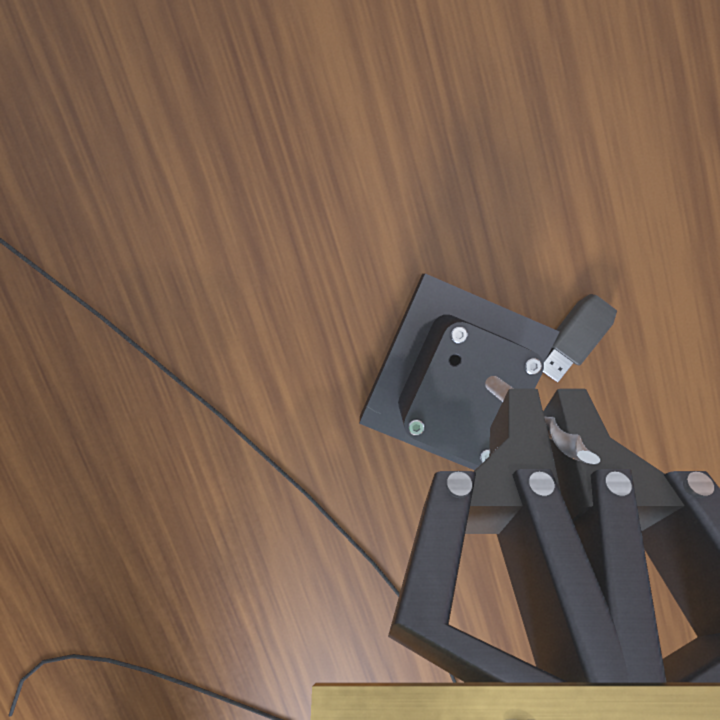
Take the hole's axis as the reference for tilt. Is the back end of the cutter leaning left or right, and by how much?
Right, 2°
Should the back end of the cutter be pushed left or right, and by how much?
Left, 2°
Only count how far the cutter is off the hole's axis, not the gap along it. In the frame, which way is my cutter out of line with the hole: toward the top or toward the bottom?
top
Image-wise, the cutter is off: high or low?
High
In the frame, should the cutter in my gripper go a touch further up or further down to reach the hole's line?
down
